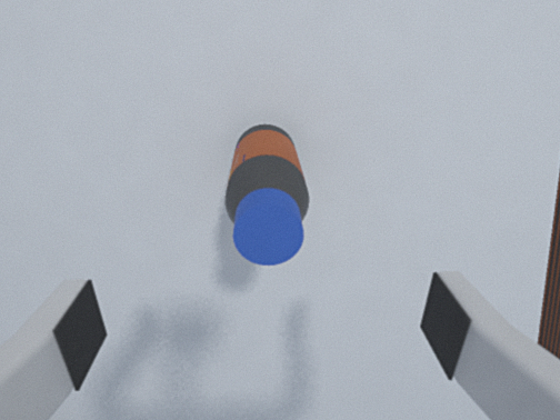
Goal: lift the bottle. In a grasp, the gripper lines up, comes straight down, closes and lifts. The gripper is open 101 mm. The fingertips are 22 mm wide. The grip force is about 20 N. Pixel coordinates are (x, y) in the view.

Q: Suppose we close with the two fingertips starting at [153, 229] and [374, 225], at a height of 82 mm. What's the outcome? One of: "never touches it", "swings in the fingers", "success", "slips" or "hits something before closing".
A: success
